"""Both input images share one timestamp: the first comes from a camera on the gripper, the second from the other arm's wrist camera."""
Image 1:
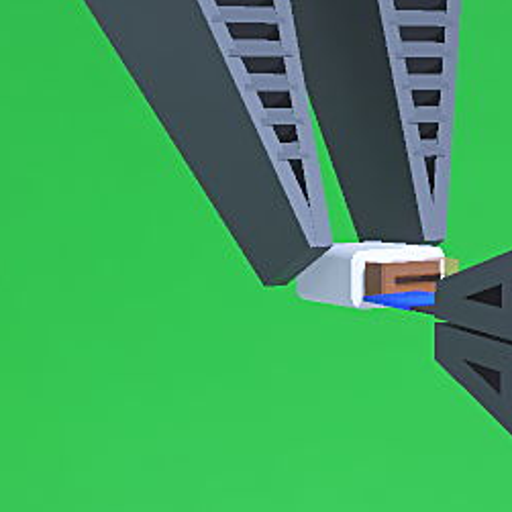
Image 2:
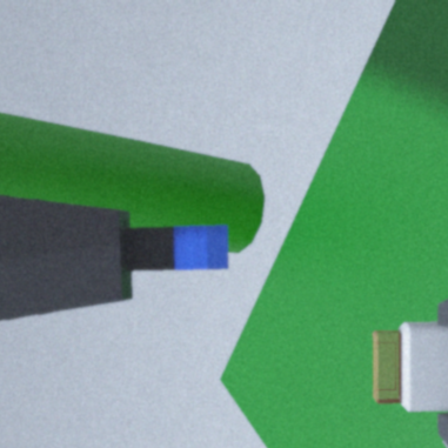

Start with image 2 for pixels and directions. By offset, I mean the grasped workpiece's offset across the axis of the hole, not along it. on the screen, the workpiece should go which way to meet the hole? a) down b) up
a
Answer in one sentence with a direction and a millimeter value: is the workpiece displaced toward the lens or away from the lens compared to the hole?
It is displaced 3 mm toward the lens.
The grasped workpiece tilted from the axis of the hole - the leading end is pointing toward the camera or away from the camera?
Toward
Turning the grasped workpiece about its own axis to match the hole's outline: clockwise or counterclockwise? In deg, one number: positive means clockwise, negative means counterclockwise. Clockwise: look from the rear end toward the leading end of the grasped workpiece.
1
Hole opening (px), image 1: (422, 280)
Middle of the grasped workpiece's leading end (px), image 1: (391, 295)
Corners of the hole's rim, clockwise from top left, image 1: (395, 277), (447, 274), (447, 283), (396, 286)
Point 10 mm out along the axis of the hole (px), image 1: (463, 285)
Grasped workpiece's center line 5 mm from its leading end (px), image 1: (414, 300)
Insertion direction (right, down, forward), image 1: [-0.40, -0.04, 0.92]
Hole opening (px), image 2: (374, 366)
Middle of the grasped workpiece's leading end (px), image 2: (228, 247)
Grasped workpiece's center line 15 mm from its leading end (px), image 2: (148, 249)
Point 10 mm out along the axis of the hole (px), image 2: (322, 367)
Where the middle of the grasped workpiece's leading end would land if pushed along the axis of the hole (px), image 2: (374, 245)
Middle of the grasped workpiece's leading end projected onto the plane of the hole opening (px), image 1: (282, 279)
